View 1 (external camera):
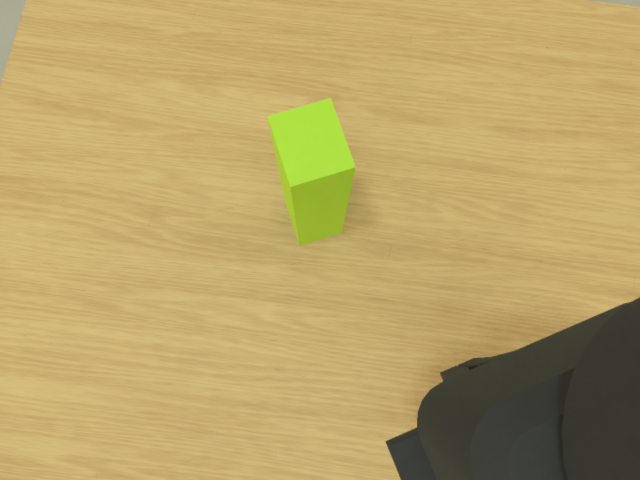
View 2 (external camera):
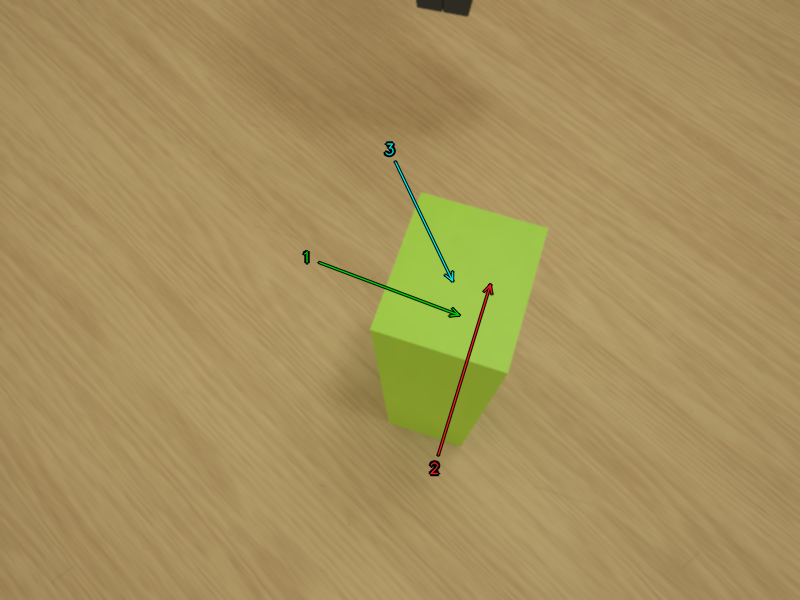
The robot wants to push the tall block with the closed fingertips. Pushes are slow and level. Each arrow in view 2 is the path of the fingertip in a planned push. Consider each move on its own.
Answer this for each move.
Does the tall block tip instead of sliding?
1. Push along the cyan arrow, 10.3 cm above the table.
Yes.
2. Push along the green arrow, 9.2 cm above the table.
Yes.
